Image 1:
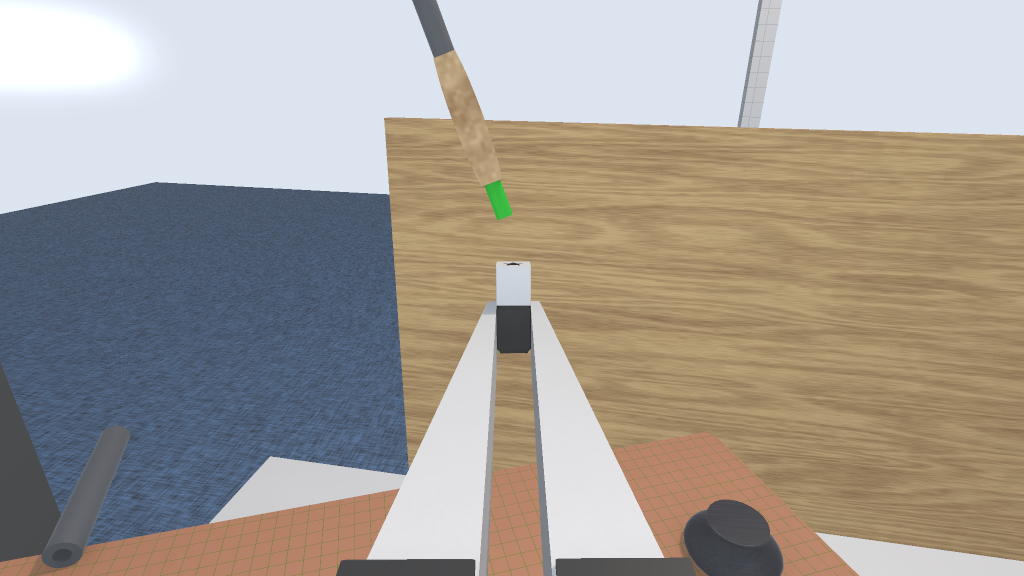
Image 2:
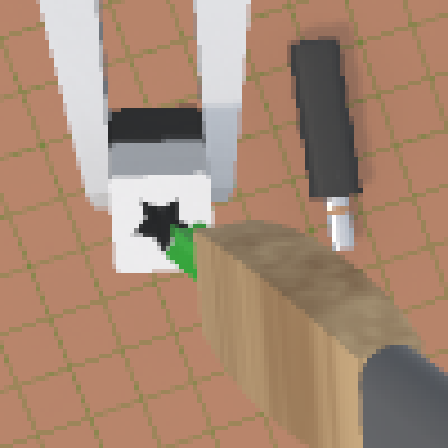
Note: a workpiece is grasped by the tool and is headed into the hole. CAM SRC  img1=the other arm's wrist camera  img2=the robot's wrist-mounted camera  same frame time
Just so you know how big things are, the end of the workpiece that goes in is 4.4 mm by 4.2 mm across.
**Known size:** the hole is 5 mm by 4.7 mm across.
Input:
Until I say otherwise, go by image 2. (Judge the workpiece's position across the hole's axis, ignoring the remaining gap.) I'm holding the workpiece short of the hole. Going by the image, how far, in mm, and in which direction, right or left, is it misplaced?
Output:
2.0 mm, right
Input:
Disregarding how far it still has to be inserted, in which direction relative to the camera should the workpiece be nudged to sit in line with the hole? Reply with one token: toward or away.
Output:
away
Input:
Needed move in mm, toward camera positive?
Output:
-2.5 mm
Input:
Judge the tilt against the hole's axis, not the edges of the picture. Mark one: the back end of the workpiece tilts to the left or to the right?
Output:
right
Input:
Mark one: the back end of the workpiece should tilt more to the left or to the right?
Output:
left
